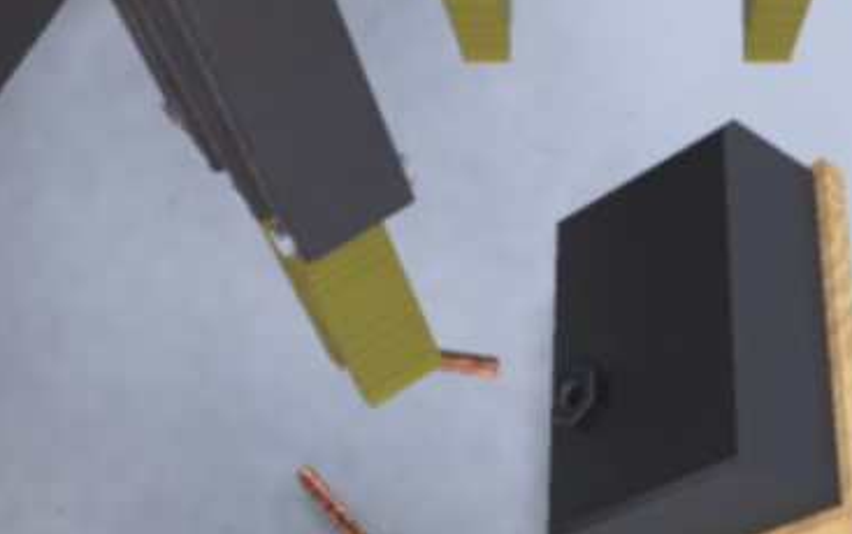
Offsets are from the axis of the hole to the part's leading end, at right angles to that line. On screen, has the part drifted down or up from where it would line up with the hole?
Down
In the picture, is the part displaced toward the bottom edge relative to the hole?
Yes
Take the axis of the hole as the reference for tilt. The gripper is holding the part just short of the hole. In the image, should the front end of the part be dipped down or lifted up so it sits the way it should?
down
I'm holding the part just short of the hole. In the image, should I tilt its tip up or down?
Down
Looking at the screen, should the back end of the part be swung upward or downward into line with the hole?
upward
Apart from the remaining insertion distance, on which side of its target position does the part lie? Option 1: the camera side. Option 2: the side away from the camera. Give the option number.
1
